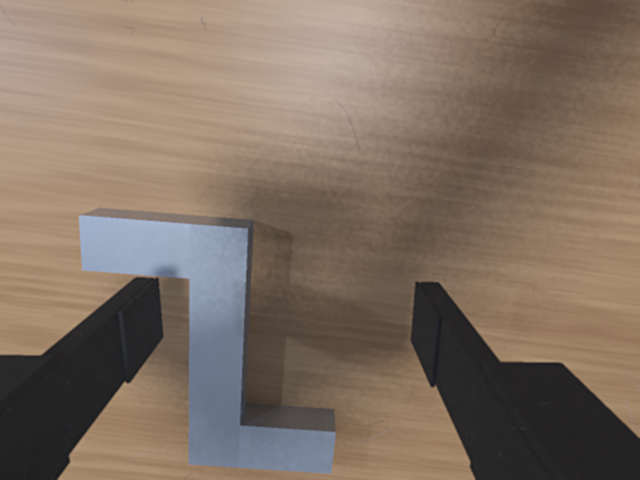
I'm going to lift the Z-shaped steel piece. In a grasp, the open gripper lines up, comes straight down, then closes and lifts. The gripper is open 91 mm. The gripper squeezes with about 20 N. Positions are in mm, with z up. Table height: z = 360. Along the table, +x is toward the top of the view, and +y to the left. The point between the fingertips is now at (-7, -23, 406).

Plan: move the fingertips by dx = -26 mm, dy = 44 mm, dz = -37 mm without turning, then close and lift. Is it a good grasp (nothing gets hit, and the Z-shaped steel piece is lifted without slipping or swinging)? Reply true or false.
true

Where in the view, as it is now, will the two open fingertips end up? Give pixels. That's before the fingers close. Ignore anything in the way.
(98, 328) and (296, 330)

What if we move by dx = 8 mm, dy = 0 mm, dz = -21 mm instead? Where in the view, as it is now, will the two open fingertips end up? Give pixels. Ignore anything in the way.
(178, 267) and (402, 271)

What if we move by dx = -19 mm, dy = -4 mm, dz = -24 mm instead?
(194, 326) and (406, 329)
